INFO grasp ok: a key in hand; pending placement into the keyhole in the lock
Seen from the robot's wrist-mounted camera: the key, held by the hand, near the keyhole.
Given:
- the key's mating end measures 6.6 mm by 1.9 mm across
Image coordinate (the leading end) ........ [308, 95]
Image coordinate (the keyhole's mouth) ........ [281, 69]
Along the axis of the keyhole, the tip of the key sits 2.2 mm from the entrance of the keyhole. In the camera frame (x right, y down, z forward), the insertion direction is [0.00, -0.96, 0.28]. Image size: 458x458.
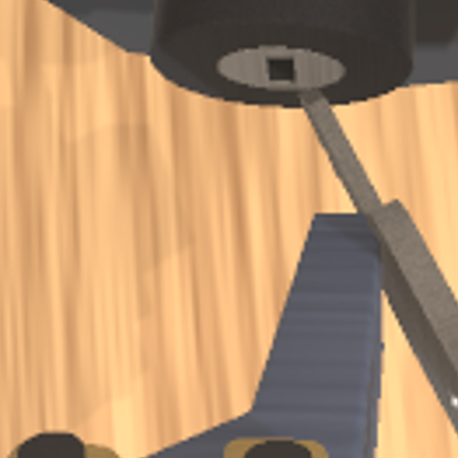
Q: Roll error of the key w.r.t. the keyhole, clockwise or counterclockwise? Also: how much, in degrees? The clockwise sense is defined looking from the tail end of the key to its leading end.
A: counterclockwise, 4 degrees
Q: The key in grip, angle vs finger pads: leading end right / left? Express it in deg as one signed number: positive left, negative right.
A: +27
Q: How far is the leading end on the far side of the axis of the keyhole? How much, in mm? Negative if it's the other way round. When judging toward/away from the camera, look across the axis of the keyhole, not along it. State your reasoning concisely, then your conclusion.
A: Leading end at [308, 95], keyhole at [281, 69]
Gap along the axis ≈ 2.2 mm
Pushed straight in, it lands at [309, 74]
Its miss has a component of 3.6 px farther from the camera
Scale that way ≈ 3.25 px/mm
Offset = 3.6 / 3.25 = 1.1 mm
Final answer: +1.1
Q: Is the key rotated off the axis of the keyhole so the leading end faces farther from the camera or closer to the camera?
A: farther
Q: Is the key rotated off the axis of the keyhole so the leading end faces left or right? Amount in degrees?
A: left, 25 degrees
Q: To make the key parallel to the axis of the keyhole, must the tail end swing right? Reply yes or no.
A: no
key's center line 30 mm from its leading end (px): [444, 348]
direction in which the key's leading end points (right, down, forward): [-0.46, -0.77, 0.44]
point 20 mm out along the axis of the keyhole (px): [272, 268]
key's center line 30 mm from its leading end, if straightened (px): [298, 398]
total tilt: 30 degrees
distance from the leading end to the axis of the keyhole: 3.0 mm
